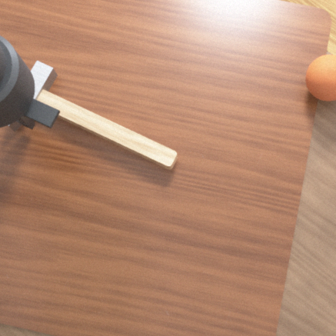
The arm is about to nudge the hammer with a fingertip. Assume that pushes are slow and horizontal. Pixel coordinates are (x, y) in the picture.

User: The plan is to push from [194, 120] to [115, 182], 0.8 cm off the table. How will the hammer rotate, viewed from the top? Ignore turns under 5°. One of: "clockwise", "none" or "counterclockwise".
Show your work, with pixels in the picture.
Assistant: In the picture, it goes mostly left.
The center of mass is at [42, 96].
The push's line passes below the center of mass.
Pushing left, below the center of mass, turns it clockwise.
Answer: clockwise
